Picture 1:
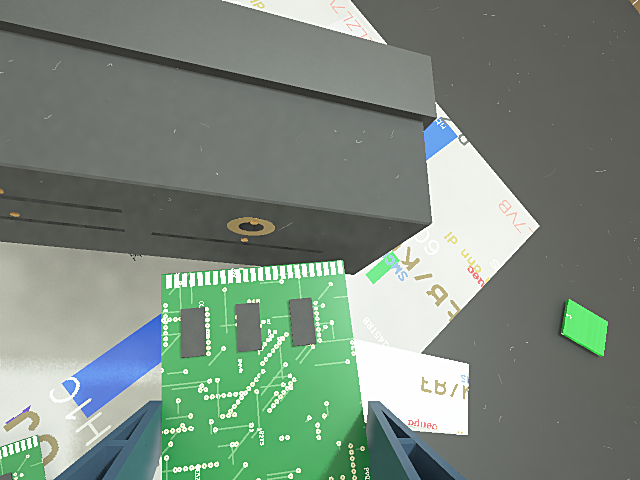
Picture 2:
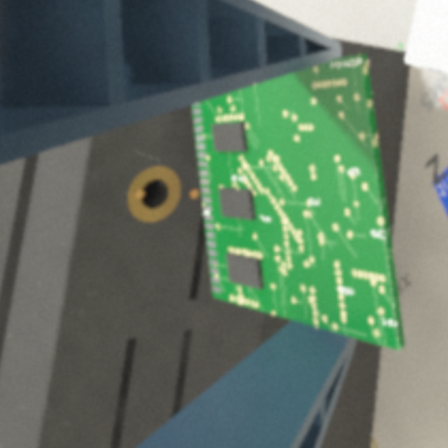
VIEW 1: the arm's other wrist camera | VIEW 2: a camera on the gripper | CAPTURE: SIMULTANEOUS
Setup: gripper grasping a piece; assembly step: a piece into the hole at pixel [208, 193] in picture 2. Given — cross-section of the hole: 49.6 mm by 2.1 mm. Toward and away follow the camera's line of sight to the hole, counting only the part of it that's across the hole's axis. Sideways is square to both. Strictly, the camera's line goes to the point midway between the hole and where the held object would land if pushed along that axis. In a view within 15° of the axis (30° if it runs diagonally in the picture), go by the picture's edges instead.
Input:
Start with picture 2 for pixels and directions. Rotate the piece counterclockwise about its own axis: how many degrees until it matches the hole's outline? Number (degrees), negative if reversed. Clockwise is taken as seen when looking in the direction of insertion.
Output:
-13

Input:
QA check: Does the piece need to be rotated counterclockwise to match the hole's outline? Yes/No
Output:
No

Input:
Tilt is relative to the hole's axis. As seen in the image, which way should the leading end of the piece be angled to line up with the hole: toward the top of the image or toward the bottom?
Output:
top

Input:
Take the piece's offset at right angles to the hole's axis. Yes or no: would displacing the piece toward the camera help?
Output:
No
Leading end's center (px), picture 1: [254, 267]
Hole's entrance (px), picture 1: [242, 243]
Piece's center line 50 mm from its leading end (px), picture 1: [268, 468]
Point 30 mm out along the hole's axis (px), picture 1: [235, 348]
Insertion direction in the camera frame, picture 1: [0.00, -0.94, 0.34]
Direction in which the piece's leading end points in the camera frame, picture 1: [-0.11, -0.94, 0.31]
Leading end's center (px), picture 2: [203, 187]
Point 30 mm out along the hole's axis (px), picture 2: [276, 215]
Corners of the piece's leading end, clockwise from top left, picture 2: [189, 83], [195, 83], [218, 292], [212, 294]
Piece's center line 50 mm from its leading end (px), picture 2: [340, 196]
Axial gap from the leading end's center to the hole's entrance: 8.8 mm
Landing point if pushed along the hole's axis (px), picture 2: [186, 181]
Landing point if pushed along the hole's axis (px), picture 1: [256, 237]
